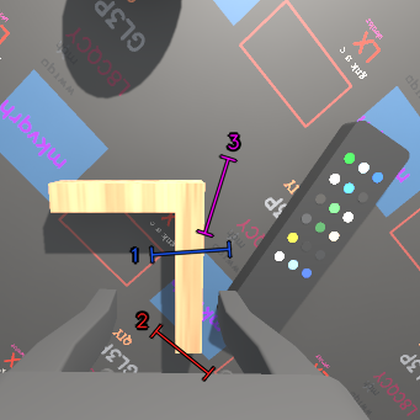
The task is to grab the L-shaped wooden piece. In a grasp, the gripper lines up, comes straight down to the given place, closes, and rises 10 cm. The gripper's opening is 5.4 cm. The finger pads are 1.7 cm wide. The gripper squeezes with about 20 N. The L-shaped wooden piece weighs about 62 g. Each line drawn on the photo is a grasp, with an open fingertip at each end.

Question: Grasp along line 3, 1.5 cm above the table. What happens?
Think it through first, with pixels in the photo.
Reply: Open fingertips: (204, 233) and (228, 158)
Way in: a finger hits the L-shaped wooden piece at (195, 234).
Answer: A finger hits the L-shaped wooden piece on the way in.
